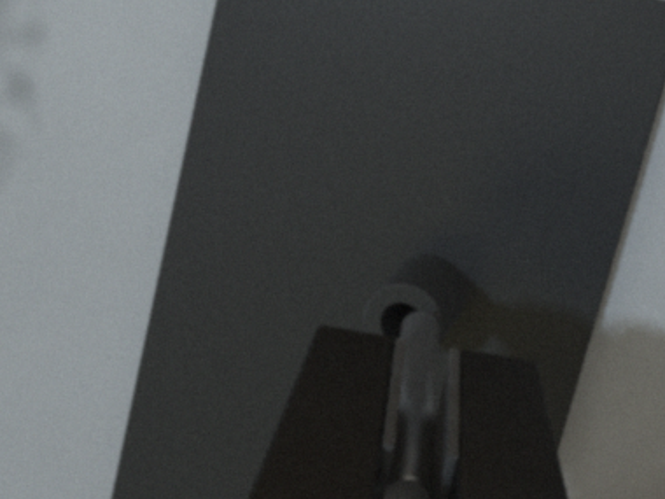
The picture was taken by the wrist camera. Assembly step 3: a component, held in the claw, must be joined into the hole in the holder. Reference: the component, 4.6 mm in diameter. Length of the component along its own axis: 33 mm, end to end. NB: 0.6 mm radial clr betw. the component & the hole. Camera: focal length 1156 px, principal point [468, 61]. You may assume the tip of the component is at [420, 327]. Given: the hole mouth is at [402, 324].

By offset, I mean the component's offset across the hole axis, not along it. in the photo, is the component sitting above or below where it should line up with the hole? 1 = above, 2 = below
1
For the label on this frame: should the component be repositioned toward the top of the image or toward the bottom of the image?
Bottom
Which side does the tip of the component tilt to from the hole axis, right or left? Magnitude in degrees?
Left, 14°
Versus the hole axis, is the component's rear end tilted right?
Yes
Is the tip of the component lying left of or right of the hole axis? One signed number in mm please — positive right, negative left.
3.7
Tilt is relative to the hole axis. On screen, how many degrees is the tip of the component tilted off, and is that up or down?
7°, up
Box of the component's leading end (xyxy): [401, 310, 439, 344]
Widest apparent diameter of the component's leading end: 38 px
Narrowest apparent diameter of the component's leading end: 34 px
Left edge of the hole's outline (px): [380, 322]
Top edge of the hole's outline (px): [401, 302]
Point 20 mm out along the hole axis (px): [348, 388]
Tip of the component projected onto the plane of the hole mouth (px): [430, 315]
